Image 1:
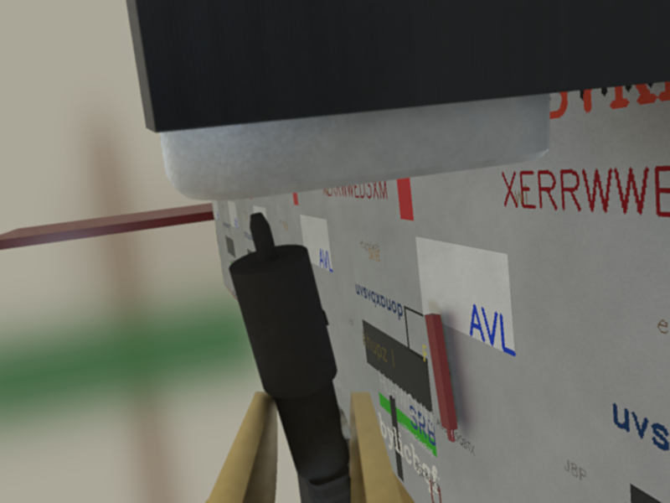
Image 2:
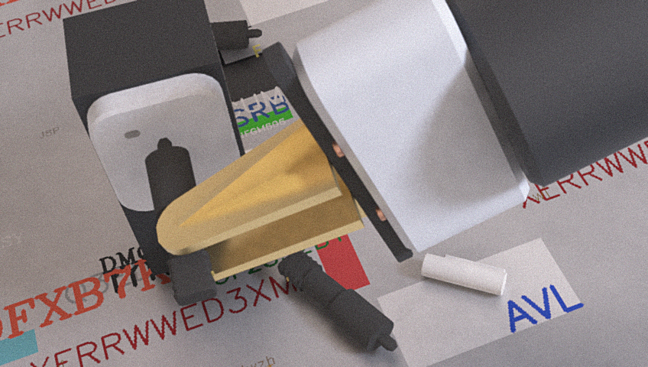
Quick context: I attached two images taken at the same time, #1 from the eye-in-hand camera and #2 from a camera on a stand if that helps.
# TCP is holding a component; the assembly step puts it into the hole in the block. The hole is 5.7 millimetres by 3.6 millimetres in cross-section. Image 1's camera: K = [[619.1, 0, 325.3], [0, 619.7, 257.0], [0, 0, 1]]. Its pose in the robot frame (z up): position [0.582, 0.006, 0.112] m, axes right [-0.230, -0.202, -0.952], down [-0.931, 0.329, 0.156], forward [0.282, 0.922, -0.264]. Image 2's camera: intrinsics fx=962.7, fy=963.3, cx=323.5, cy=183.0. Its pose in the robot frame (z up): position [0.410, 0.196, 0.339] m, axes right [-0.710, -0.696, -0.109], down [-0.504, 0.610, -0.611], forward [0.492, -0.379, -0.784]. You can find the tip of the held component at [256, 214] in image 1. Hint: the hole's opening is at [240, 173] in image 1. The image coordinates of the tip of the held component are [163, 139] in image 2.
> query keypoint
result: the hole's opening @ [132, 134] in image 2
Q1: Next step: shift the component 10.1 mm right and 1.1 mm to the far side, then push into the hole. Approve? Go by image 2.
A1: Not yet. That move goes the wrong way. Tilt the component's tail end 8 degrees to the near side, pivoting on its leading end. Shift the component 10.1 mm left and 1.1 mm to the far side. Then push it straight in.
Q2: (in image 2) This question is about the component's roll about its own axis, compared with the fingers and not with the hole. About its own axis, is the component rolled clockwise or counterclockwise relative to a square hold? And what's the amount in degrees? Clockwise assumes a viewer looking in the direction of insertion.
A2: Clockwise, 16 degrees
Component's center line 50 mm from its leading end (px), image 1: [325, 471]
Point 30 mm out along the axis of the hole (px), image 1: [260, 333]
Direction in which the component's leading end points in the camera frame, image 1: [-0.22, -0.93, -0.28]
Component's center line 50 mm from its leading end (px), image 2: [189, 266]
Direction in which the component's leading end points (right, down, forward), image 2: [-0.25, -0.83, 0.50]
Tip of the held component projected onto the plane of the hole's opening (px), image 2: [161, 127]
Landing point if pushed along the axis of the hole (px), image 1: [252, 178]
